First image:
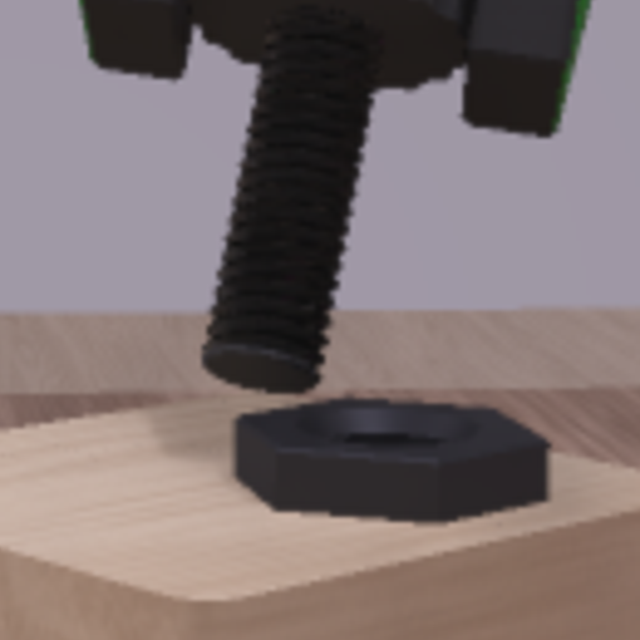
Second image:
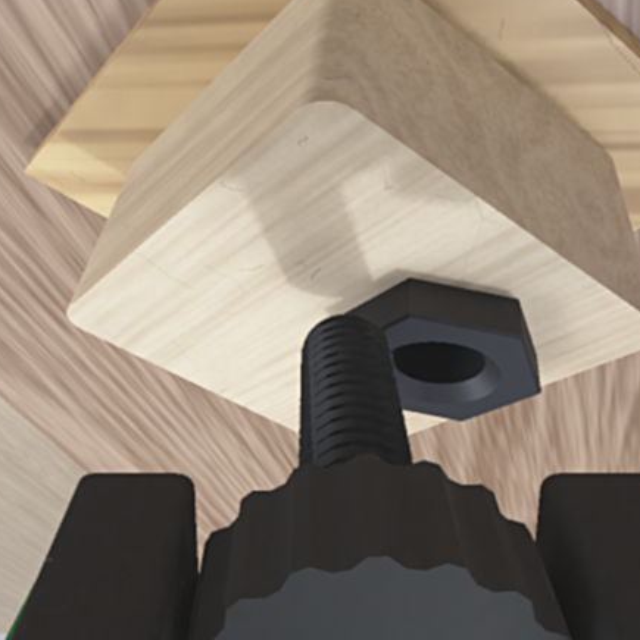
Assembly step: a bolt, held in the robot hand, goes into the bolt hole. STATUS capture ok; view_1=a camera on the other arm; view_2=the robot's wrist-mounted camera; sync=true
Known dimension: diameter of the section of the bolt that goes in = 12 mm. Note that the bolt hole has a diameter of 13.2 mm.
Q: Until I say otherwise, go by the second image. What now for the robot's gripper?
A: Tilt the bolt's rear end 8° left and 28° away from the camera, pivoting on its tip. Shift the bolt 12.5 mm right and 9.0 mm away from the camera. Then push it straight in.
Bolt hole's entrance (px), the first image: (389, 426)
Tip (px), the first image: (259, 374)
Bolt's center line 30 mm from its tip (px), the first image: (315, 89)
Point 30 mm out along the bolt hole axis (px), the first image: (399, 103)
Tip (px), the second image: (345, 352)
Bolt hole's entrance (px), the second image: (438, 374)
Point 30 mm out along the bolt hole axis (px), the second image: (441, 634)
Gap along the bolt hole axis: 2.8 mm
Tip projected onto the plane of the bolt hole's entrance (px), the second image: (347, 332)
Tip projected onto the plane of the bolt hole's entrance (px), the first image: (259, 403)
